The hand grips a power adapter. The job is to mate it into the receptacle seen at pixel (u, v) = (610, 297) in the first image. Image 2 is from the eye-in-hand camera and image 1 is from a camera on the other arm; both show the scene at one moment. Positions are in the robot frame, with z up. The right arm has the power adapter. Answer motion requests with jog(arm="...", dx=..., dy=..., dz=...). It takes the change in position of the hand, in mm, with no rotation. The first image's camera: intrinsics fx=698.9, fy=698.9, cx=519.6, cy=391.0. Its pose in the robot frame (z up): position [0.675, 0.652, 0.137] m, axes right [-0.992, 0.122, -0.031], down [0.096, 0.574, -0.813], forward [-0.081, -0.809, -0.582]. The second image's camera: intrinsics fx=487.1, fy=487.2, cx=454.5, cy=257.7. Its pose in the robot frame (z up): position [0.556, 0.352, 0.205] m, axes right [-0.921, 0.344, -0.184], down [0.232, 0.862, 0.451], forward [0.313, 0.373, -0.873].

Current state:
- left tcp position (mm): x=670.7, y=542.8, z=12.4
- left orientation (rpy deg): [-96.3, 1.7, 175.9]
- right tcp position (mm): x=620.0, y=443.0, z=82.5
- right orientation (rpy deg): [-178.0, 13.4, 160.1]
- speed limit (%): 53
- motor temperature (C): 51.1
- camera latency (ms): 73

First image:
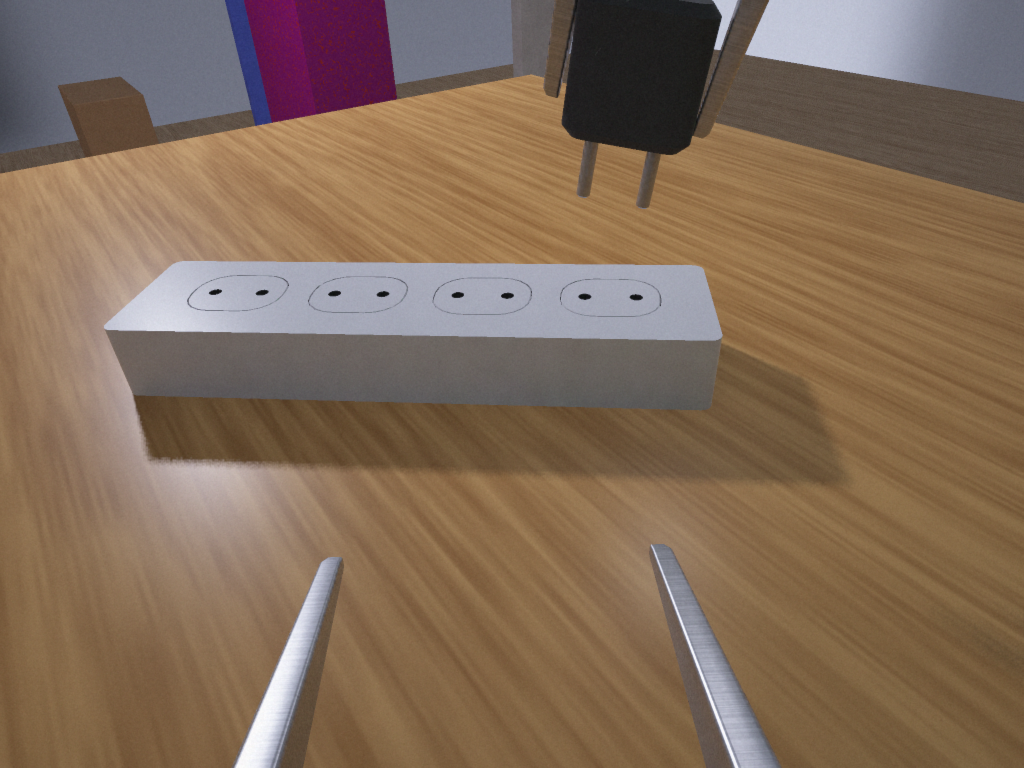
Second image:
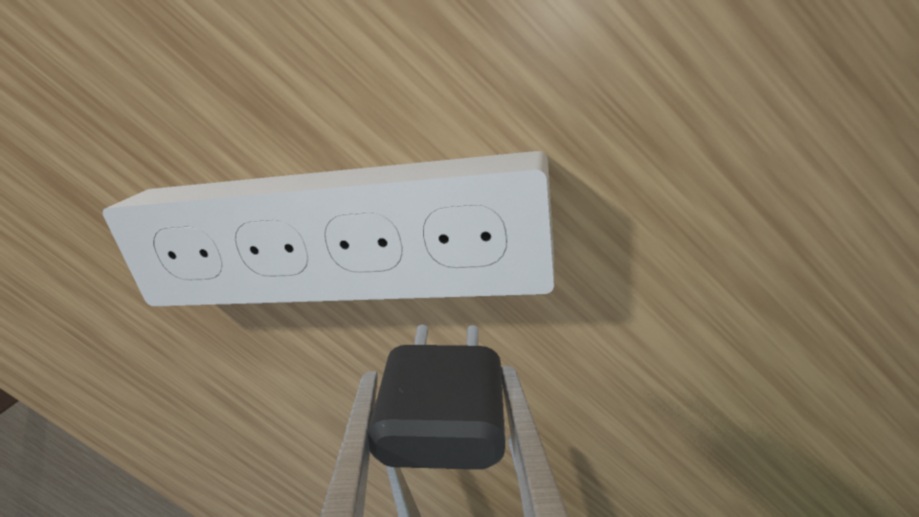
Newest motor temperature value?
51.1 C
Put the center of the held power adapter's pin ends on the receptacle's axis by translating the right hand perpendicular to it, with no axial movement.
jog(arm="right", dx=-5.4, dy=-17.4, dz=0.0)
